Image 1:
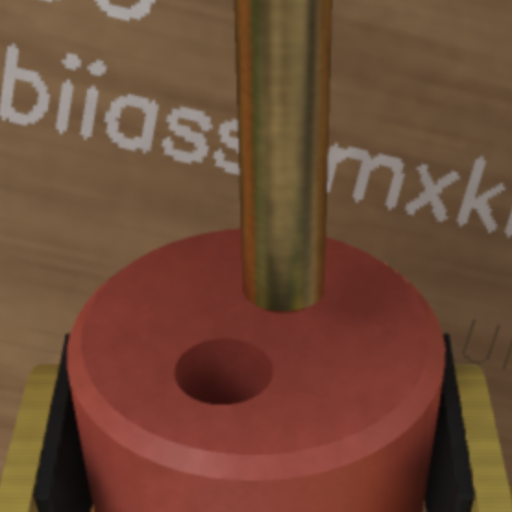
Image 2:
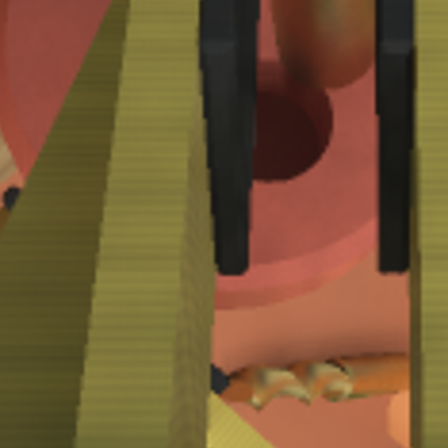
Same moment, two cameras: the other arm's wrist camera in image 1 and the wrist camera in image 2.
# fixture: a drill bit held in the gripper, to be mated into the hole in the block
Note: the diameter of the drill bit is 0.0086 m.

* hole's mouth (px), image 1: (223, 370)
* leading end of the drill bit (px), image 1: (283, 295)
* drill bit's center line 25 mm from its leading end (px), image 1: (283, 61)
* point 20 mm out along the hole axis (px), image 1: (216, 221)
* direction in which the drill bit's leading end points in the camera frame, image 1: [0.00, 0.78, 0.63]
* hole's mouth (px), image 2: (271, 120)
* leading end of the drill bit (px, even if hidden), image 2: (327, 42)
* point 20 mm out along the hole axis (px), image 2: (281, 84)
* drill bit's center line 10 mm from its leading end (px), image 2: (325, 13)
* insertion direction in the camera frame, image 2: [-0.11, 0.27, 0.96]
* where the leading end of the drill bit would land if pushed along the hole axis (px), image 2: (319, 63)
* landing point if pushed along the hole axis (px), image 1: (283, 370)
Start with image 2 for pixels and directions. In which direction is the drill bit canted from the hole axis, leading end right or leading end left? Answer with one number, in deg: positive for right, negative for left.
4.7
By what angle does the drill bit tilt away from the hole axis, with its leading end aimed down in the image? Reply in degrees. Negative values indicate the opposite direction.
3.6
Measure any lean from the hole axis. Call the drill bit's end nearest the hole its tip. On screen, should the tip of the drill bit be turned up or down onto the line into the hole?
up
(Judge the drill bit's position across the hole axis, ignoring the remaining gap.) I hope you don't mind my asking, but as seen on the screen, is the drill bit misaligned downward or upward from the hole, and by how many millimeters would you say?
Upward, 5.1 mm
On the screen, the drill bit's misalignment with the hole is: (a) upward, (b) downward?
(a) upward
